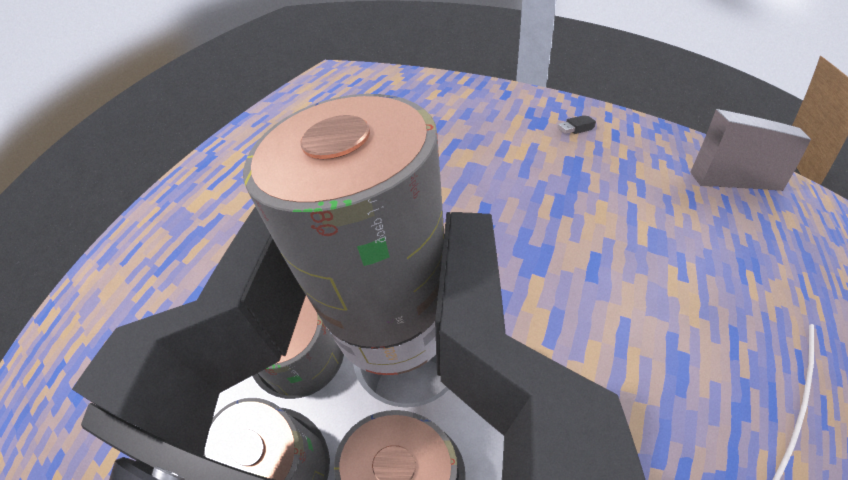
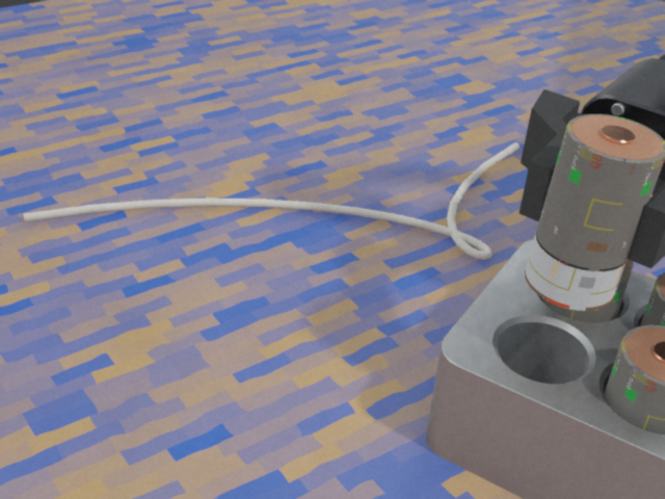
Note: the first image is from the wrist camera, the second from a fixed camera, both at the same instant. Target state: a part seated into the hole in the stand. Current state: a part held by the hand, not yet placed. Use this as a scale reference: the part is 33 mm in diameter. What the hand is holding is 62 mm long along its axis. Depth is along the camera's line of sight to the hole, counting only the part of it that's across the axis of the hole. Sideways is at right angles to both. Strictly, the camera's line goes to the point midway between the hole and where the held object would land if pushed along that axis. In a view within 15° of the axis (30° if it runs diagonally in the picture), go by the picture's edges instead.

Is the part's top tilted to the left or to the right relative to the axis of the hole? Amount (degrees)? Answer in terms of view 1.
Left, 3 degrees
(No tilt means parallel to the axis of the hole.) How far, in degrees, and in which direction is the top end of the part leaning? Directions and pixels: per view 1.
3° to the left
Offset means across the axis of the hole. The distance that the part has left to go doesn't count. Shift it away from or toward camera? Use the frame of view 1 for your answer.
Away
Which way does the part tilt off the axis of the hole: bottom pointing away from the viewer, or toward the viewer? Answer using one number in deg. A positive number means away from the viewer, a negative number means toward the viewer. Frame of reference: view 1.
2
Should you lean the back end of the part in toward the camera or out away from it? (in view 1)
away
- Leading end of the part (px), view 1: (391, 321)
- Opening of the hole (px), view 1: (407, 355)
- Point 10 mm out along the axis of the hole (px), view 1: (405, 342)
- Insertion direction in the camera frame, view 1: [0.04, 0.68, 0.73]
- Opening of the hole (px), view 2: (543, 348)
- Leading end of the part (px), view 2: (568, 282)
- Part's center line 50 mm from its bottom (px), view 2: (607, 165)
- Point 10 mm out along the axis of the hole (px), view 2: (548, 328)
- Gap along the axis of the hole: 30.6 mm
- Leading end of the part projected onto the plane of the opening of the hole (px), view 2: (552, 344)
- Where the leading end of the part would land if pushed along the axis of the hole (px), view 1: (401, 364)
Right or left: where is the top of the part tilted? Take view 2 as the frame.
right
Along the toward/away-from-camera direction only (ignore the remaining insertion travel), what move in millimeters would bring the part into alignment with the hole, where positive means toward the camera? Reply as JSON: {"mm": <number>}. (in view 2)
{"mm": 3.2}
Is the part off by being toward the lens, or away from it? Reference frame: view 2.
Away from the lens, 3.2 mm.
